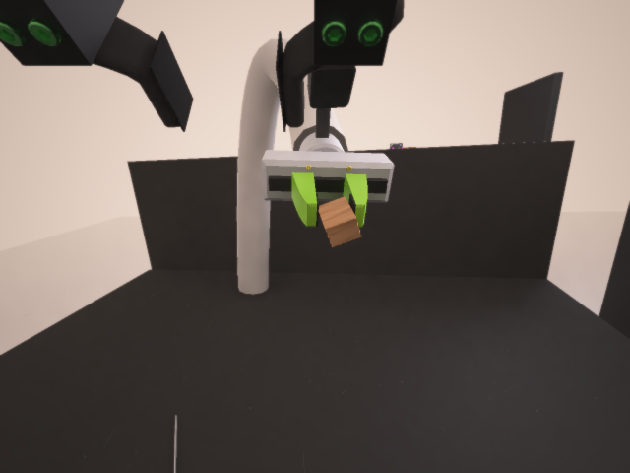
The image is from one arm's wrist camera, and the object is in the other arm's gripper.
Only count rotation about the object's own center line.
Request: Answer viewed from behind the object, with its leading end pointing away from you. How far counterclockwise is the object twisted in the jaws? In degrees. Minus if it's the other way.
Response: -20
